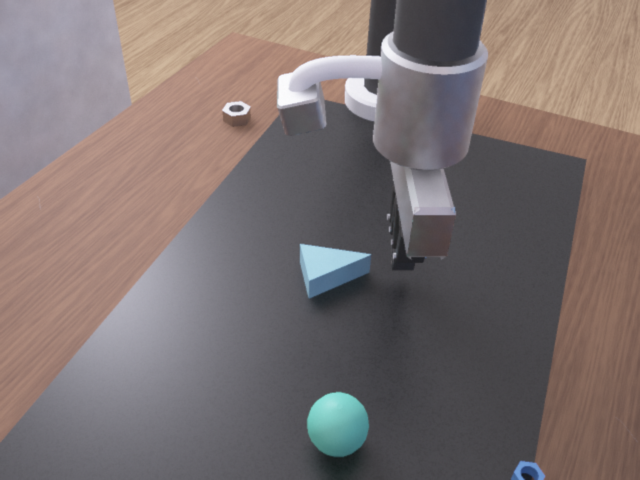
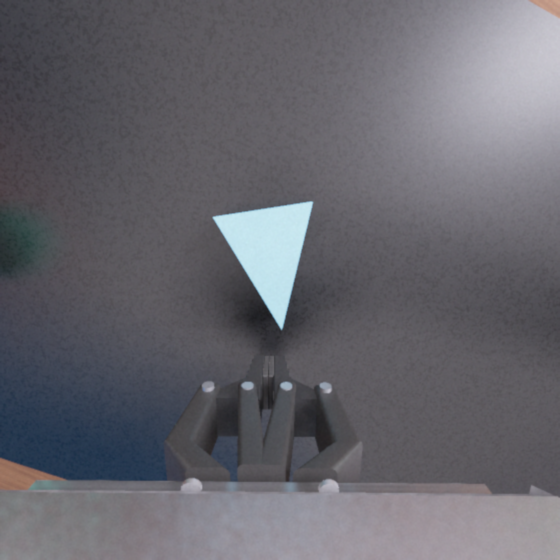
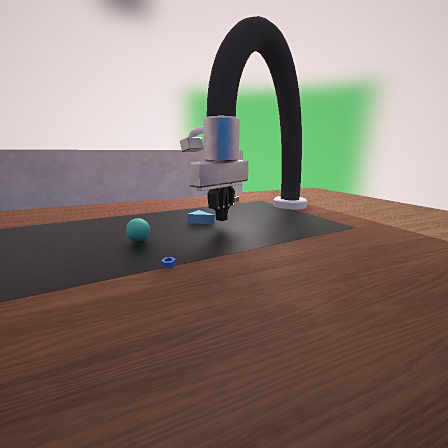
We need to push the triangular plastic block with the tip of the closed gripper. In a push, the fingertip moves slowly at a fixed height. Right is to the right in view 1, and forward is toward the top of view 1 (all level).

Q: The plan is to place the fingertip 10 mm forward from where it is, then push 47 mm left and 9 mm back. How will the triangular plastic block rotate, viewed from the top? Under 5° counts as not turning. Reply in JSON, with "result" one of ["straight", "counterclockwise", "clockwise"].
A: {"result": "straight"}
